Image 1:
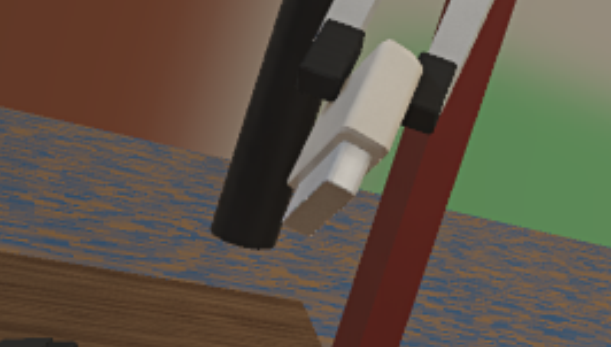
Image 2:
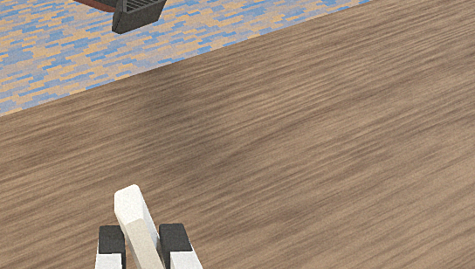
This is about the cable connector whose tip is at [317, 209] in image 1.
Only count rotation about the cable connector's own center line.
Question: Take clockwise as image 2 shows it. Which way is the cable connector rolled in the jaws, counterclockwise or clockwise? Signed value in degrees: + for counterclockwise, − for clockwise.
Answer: 21

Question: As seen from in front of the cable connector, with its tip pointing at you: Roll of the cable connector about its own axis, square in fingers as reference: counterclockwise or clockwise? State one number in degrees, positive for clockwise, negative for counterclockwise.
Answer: 21

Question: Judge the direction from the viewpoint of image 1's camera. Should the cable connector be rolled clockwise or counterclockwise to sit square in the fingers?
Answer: counterclockwise

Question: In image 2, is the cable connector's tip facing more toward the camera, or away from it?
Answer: away

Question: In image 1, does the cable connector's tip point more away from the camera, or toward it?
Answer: toward

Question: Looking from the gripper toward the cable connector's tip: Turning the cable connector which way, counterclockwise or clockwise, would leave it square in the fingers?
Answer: clockwise
